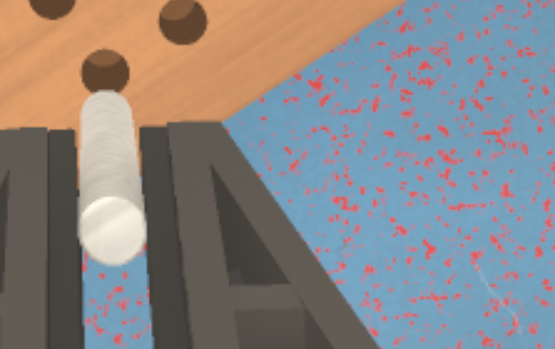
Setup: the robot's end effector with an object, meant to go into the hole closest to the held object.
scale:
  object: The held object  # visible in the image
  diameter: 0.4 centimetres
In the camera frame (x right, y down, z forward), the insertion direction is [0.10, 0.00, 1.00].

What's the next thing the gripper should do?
It's lined up and straight, so guide it straight in.
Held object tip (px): (106, 115)
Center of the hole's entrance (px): (105, 73)
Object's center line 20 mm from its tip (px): (108, 157)
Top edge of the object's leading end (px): (106, 90)
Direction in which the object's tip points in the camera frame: [0.10, 0.00, 1.00]
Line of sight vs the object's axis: 8°
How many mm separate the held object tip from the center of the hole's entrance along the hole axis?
Hard to tell when looking along the axis: about 16 to 37 mm. A look from the side would settle it.
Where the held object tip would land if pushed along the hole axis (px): (104, 74)
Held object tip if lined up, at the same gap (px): (107, 113)
